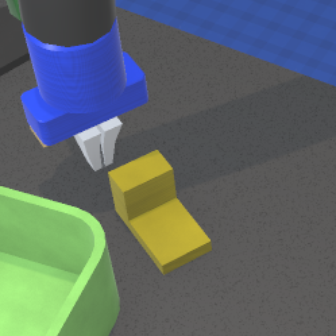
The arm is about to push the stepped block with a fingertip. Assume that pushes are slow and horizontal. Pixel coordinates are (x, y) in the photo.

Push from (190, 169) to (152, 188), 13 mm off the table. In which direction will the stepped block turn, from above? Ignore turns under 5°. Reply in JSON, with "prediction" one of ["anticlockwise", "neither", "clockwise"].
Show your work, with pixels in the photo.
In the photo, it goes mostly left.
The center of mass is at (153, 206).
The push's line passes above the center of mass.
Pushing left, above the center of mass, turns it counterclockwise.
Answer: {"prediction": "anticlockwise"}
